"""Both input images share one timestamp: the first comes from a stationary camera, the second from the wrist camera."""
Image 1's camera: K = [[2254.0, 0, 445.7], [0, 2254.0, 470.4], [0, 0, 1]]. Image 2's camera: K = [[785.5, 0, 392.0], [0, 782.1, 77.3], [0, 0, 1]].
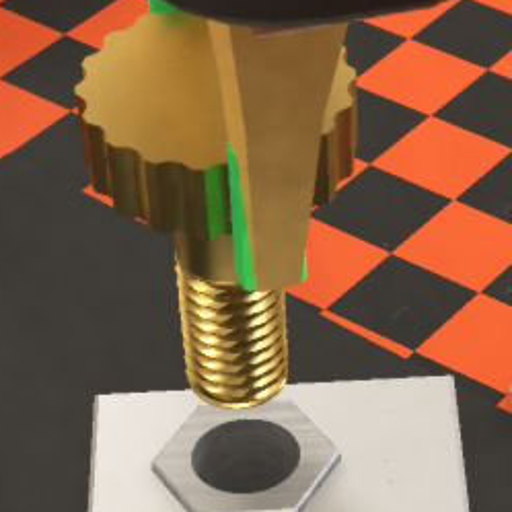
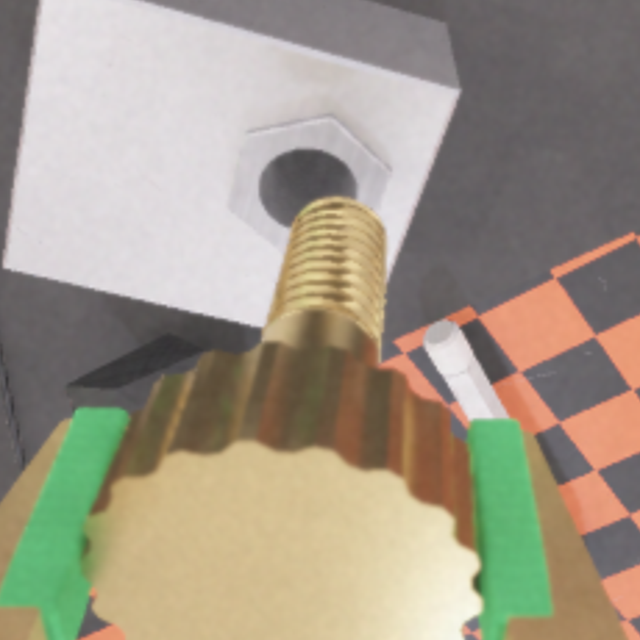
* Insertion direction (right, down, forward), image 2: [-0.01, -0.41, 0.91]
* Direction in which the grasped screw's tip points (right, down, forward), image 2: [0.04, -0.41, 0.91]
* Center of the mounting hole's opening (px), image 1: [245, 455]
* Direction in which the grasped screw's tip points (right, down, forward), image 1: [-0.01, 0.69, 0.72]
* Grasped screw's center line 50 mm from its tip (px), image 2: [289, 526]
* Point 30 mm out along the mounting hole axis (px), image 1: [231, 307]
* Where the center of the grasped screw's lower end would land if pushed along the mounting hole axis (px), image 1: [242, 429]
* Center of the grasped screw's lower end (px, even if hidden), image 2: [339, 236]
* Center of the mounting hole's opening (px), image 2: [308, 191]
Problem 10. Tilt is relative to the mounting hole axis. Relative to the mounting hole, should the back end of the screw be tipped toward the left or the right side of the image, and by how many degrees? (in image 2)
Toward the right side, 3 degrees
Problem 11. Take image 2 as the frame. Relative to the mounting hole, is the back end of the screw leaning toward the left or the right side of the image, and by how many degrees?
Toward the left side, 3 degrees
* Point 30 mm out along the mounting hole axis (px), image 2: [289, 309]
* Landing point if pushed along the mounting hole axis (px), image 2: [343, 198]
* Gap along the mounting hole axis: 11 mm
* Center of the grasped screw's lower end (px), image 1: [238, 376]
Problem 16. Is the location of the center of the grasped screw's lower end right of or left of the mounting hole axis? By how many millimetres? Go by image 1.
0 mm
